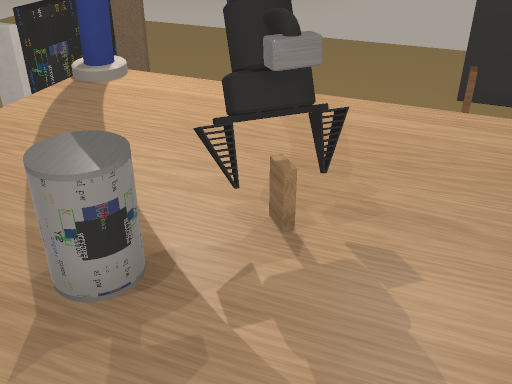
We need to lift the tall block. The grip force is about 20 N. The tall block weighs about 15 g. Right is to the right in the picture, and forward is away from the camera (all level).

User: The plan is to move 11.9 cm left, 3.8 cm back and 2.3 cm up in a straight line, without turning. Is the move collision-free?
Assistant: No
